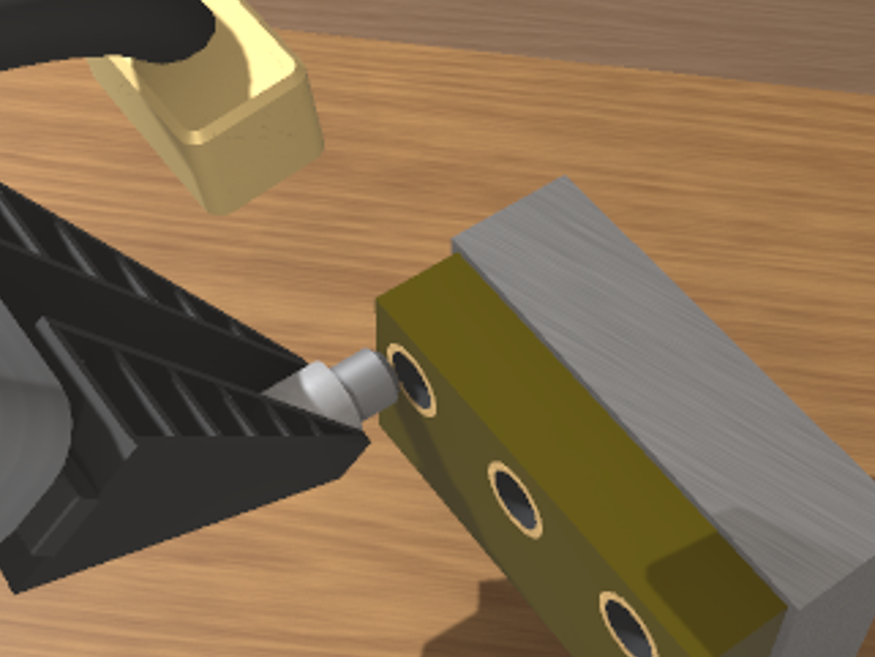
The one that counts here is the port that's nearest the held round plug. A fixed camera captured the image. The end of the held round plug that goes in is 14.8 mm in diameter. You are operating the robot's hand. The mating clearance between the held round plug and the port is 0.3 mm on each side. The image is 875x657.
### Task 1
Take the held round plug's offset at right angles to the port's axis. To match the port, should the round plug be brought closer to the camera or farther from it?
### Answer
Closer

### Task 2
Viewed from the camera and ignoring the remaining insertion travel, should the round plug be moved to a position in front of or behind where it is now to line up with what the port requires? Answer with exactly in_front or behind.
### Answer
in_front

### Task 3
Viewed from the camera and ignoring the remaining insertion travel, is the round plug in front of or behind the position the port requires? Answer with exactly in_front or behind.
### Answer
behind

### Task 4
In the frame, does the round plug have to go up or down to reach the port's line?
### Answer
It has to go down in the frame.

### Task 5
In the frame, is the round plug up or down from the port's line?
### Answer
It's up from the line in the frame.
